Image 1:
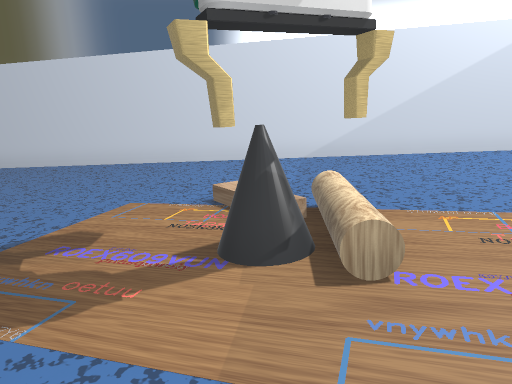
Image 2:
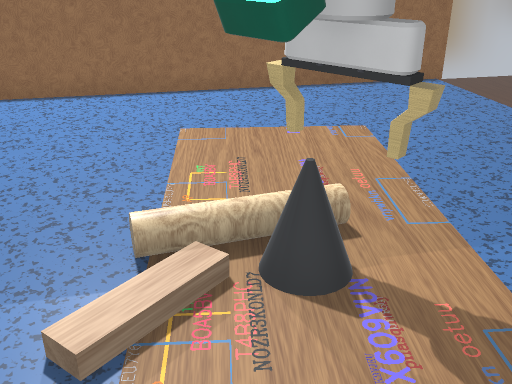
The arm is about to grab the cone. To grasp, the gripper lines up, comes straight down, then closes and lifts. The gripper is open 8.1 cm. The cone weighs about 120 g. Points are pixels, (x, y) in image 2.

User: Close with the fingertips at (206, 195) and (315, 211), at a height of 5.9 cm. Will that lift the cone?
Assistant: No
